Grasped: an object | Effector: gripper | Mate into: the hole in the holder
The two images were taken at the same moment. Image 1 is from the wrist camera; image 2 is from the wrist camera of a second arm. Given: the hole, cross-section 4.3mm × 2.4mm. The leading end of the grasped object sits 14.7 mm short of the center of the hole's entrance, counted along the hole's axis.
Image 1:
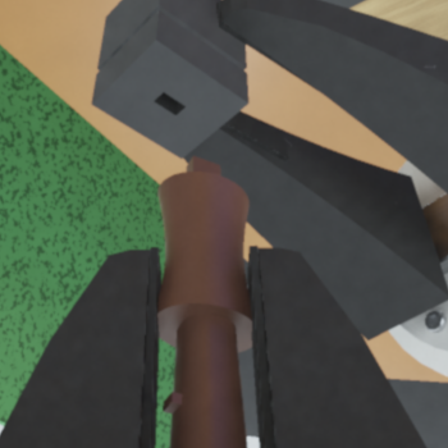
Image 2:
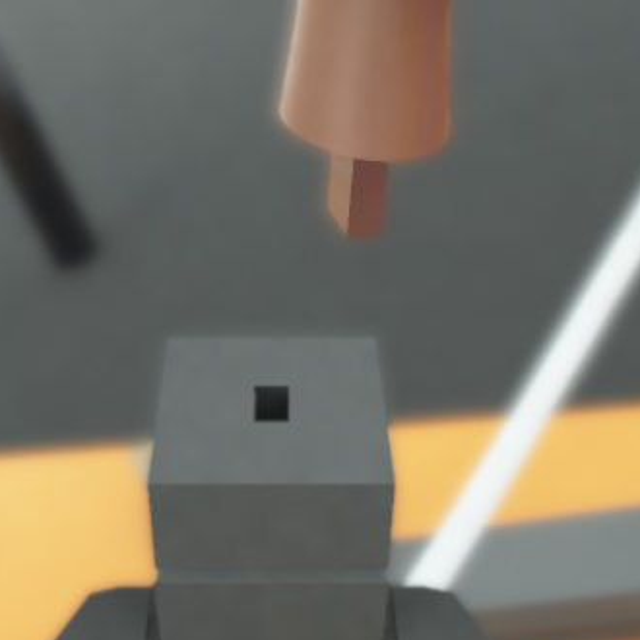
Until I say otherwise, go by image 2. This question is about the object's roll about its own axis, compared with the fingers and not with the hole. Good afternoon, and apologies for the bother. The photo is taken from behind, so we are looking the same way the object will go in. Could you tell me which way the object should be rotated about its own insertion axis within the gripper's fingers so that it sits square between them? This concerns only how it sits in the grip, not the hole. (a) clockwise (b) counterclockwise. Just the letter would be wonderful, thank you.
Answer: b
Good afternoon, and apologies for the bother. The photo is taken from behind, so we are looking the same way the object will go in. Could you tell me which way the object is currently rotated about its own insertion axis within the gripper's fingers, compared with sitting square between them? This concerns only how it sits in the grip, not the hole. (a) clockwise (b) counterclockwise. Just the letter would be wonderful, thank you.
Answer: a
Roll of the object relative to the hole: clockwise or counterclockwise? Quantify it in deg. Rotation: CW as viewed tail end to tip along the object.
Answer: counterclockwise, 14°
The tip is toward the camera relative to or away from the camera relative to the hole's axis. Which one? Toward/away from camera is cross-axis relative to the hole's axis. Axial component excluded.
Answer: toward
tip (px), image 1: [203, 165]
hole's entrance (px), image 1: [169, 104]
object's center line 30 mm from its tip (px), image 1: [206, 362]
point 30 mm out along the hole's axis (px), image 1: [160, 266]
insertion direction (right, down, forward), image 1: [0.02, -0.72, 0.70]
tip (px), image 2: [353, 222]
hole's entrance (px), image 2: [271, 403]
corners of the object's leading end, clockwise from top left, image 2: [326, 209], [359, 207], [381, 236], [346, 239]
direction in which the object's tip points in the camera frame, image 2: [-0.04, 0.80, 0.60]
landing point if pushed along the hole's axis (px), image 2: [343, 424]
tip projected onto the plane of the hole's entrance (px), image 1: [203, 93]
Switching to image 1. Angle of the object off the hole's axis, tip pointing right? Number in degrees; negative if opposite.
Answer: -1
